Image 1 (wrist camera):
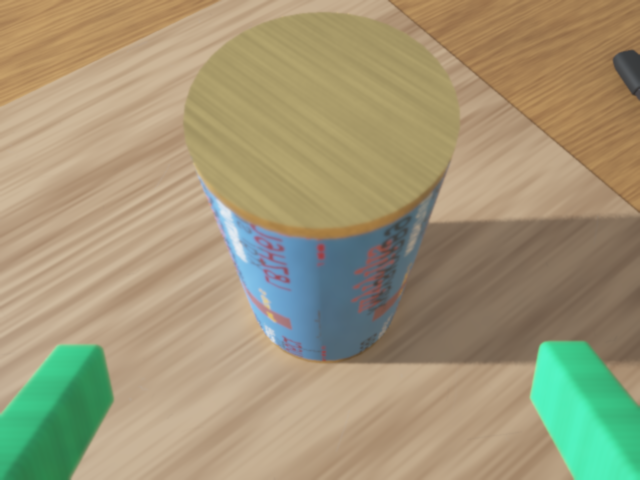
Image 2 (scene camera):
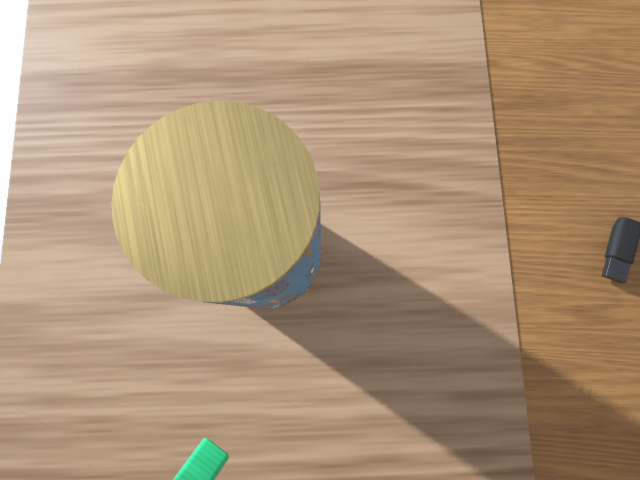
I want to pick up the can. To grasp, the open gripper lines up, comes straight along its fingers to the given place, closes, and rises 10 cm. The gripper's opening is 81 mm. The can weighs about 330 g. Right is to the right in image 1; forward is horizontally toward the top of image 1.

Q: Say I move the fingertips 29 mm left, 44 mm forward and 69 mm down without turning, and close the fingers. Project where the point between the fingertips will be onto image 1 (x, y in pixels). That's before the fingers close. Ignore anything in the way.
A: (241, 290)

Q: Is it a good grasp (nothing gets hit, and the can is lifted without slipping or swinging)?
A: No.
